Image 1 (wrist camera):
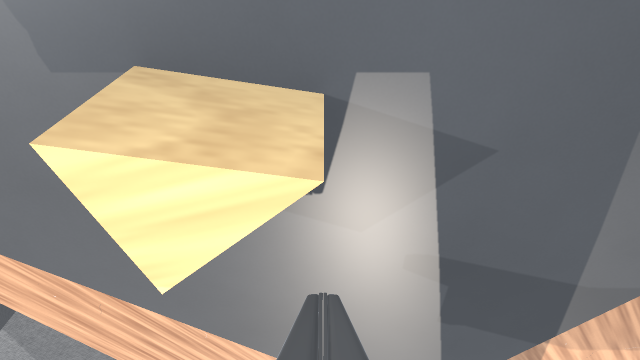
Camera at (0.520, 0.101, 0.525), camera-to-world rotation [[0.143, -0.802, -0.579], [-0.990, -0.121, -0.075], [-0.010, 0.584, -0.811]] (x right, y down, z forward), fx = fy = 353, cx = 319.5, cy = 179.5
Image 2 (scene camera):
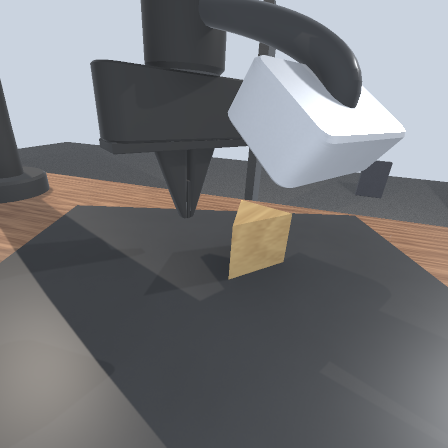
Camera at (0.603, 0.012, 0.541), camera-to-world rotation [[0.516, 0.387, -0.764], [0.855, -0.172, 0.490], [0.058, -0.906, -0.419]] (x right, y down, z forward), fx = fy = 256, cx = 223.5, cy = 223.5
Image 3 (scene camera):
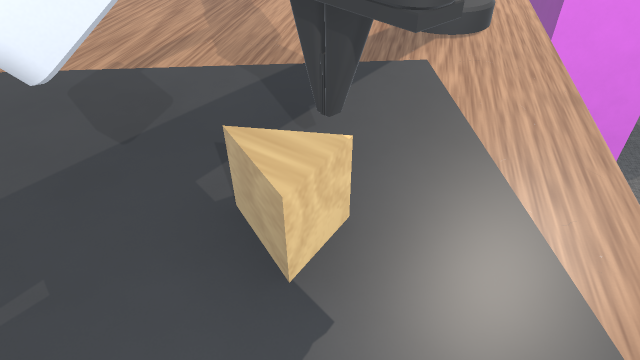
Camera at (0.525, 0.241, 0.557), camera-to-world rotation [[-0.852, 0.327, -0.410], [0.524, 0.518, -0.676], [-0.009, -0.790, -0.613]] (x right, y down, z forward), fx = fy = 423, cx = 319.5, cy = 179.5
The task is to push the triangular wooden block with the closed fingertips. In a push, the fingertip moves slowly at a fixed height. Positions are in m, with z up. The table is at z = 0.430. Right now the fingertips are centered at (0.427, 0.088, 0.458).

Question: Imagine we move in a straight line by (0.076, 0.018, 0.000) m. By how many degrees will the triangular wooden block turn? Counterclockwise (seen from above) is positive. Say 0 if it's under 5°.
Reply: 41

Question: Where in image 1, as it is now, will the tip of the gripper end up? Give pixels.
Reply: (285, 38)

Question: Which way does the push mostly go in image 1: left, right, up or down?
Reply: up

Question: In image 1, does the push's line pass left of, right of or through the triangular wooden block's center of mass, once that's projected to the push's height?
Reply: Right of it

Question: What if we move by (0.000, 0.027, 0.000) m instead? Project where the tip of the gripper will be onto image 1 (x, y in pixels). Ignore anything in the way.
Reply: (233, 292)

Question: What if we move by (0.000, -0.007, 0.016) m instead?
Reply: (348, 351)

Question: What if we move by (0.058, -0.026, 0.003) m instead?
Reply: (486, 158)
